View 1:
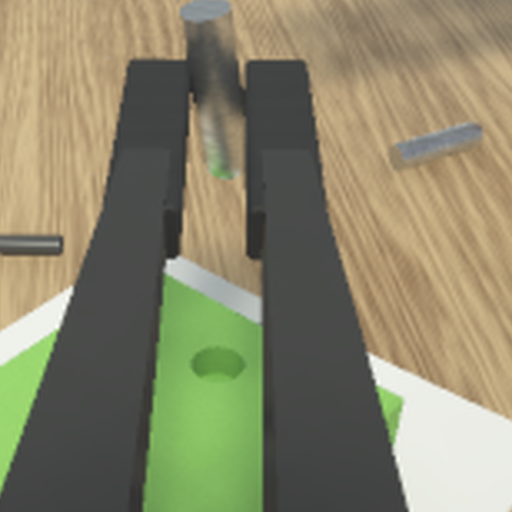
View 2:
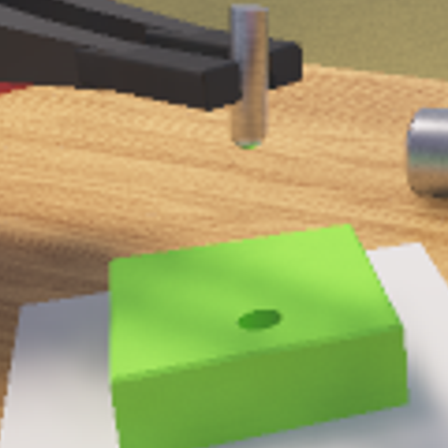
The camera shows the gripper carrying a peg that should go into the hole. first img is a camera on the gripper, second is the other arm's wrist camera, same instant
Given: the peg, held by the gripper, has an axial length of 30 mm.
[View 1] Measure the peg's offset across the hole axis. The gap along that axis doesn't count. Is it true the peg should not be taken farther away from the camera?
Yes
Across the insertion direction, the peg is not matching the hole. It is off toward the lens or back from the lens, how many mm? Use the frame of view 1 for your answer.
Back from the lens, 1.9 mm.
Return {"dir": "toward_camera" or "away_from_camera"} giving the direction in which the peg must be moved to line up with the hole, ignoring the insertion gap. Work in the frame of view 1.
{"dir": "toward_camera"}
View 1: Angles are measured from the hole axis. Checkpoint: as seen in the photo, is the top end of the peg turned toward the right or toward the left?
left
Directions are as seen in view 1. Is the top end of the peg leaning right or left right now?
Left
